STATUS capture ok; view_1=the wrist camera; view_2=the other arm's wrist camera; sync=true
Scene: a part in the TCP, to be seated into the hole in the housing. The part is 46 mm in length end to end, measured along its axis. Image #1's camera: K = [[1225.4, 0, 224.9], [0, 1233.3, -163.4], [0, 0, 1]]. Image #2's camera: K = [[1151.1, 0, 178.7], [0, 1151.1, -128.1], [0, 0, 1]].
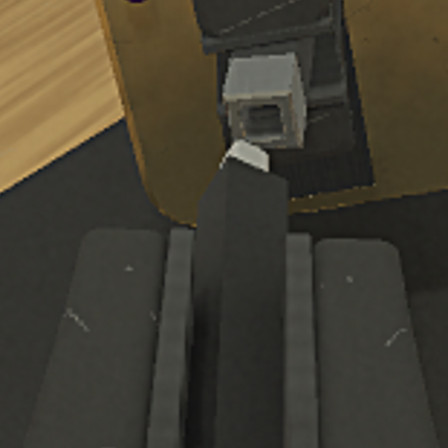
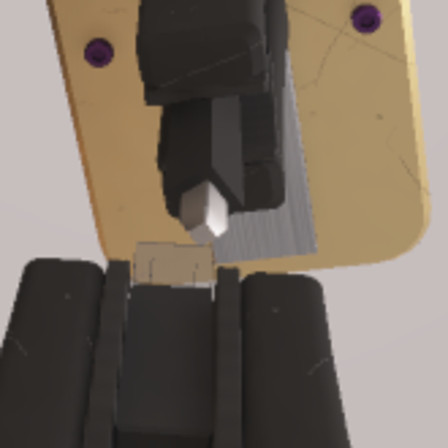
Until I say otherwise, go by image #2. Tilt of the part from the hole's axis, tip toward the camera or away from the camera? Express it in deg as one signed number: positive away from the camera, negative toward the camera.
6
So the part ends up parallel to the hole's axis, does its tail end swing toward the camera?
no
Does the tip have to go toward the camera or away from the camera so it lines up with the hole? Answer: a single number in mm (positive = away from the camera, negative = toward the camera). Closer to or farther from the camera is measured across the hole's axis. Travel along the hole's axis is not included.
-0.4
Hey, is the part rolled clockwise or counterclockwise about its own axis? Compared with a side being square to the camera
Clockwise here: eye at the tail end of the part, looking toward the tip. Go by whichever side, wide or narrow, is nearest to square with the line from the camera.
clockwise
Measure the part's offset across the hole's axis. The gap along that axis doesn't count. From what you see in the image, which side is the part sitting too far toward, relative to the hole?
The right
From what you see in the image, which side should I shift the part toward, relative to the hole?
The left
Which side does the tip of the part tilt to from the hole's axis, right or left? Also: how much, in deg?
0°
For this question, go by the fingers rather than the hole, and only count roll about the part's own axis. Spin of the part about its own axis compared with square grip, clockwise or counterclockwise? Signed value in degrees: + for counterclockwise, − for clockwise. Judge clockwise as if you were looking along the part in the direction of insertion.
-26
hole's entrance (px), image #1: (262, 123)
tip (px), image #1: (244, 151)
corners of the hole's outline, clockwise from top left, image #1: (238, 108), (278, 104), (285, 138), (245, 141)
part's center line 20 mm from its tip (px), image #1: (238, 310)
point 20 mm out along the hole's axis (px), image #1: (237, 267)
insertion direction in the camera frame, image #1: [0.13, -0.41, 0.90]
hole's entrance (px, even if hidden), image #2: (173, 275)
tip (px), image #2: (202, 234)
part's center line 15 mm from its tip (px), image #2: (205, 149)
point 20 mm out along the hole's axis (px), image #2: (179, 169)
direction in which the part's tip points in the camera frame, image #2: [-0.04, 0.33, -0.94]
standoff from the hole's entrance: 7.8 mm
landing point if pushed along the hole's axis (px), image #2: (202, 280)
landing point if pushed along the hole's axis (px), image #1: (253, 101)
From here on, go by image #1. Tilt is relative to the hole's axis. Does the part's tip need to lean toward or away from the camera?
It needs to lean toward the camera.
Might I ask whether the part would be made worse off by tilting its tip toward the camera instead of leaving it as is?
No
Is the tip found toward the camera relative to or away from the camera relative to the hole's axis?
toward
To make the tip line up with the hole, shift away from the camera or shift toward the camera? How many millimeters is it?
2.4 mm away
